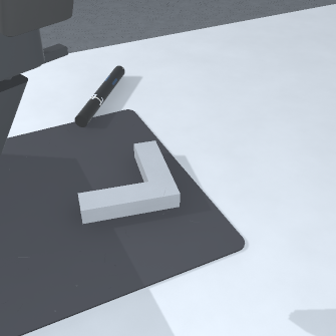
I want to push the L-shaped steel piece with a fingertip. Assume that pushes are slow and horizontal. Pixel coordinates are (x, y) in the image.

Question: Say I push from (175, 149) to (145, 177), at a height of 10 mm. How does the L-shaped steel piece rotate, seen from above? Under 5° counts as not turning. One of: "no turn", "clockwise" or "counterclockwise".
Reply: counterclockwise
